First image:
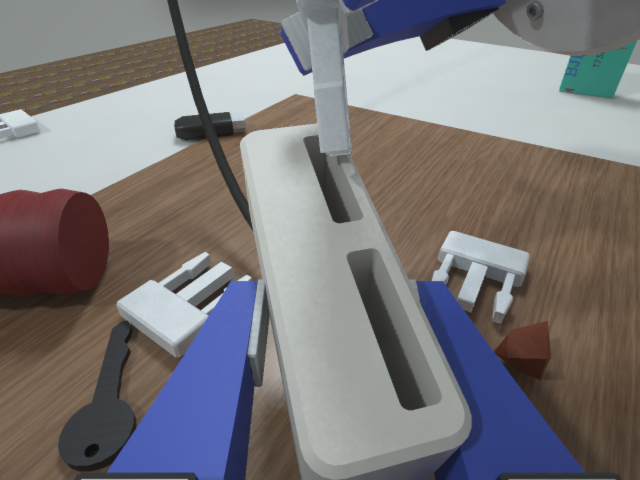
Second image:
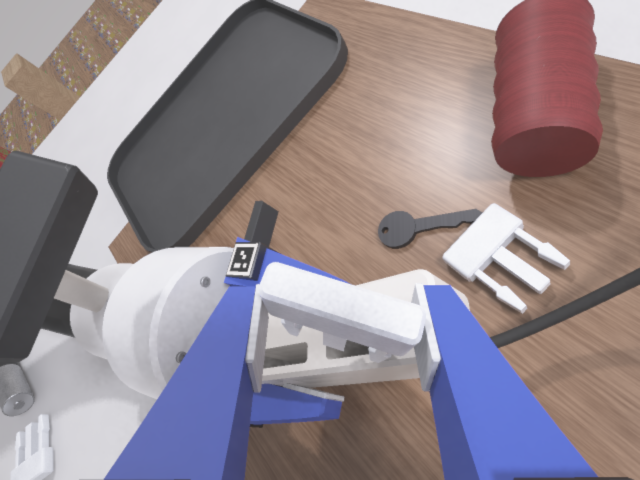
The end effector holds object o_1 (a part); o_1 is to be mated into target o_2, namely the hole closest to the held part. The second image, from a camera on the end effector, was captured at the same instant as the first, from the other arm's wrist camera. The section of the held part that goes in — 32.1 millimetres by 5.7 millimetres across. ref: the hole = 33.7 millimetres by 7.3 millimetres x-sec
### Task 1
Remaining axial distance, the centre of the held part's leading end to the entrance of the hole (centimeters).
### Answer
0.99 cm
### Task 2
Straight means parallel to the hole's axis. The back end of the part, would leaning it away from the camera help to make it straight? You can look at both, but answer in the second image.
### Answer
Yes
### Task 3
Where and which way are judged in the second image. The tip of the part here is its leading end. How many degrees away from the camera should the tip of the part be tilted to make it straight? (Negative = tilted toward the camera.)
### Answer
-39°
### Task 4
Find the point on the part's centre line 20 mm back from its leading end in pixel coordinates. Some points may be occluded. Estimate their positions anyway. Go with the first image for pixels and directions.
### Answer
(329, 60)
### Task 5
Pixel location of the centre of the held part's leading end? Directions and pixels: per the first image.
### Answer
(338, 153)
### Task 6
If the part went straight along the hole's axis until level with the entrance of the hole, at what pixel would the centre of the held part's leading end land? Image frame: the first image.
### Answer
(336, 186)
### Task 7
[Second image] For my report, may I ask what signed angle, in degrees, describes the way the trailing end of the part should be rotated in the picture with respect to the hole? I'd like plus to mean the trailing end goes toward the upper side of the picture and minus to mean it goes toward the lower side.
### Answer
-11°
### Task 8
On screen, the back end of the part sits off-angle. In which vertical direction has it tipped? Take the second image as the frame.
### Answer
Up
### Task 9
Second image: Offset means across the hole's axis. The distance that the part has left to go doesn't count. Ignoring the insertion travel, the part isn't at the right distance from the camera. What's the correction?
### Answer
Bring it closer to the camera.
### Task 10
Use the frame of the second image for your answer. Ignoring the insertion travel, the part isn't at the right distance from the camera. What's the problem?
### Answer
It's too far from the camera.
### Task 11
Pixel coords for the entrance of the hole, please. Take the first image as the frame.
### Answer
(330, 174)
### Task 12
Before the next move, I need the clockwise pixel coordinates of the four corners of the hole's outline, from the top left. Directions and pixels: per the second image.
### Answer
(326, 338), (414, 322), (416, 347), (325, 360)
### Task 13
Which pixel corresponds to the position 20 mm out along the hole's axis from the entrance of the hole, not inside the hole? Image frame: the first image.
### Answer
(334, 101)
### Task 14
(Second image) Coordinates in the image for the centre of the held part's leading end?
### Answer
(335, 339)
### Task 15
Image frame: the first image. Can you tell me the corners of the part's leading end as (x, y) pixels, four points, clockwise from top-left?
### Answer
(320, 152), (349, 149), (352, 154), (330, 156)
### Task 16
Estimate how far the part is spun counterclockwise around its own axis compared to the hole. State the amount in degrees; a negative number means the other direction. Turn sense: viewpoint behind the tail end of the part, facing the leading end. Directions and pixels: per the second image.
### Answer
-17
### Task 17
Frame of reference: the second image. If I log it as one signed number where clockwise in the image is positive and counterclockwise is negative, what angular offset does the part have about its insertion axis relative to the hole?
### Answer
17°
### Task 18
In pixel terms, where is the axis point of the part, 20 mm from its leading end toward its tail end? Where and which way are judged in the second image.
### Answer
(337, 324)
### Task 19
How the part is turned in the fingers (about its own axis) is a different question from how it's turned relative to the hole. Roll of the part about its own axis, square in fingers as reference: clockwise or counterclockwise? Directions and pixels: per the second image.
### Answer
clockwise
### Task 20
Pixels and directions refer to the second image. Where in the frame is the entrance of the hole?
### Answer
(367, 342)
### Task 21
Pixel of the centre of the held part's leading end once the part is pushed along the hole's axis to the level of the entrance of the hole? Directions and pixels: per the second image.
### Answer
(355, 345)
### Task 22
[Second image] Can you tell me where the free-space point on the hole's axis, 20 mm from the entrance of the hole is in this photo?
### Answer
(326, 329)
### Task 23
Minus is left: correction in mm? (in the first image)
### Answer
-1.6 mm
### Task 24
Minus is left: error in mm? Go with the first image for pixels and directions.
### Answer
1.6 mm
